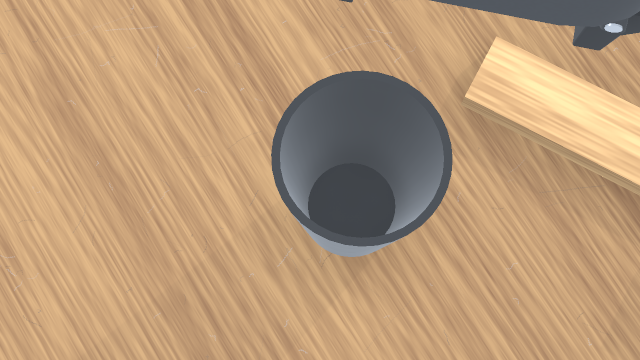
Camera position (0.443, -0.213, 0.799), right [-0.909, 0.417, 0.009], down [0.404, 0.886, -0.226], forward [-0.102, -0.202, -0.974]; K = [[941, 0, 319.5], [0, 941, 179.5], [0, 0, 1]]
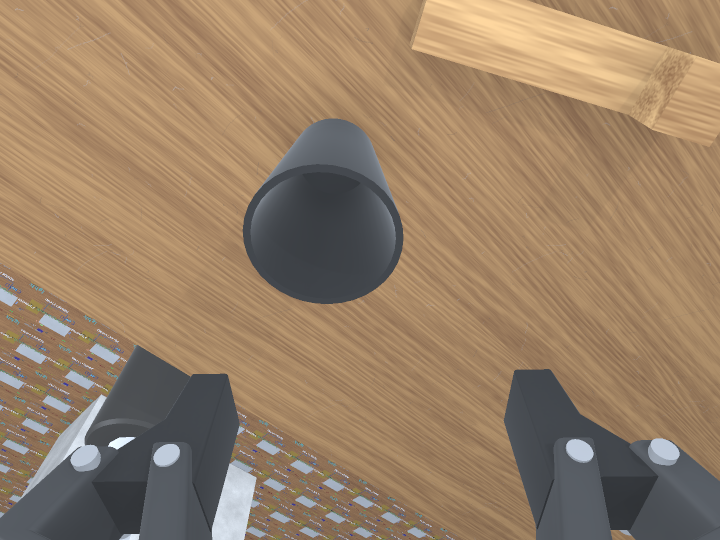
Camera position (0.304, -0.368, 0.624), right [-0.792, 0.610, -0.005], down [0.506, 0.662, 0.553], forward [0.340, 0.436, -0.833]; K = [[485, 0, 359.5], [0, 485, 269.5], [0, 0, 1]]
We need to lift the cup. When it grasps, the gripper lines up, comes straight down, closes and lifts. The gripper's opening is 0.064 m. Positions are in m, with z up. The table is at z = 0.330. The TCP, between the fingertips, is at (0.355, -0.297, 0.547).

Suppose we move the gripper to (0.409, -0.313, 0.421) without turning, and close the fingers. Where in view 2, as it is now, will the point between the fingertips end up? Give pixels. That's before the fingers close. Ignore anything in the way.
(256, 221)

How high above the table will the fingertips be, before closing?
0.091 m

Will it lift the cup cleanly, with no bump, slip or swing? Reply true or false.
true

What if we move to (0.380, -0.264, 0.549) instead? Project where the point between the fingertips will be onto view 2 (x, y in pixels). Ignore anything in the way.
(370, 507)
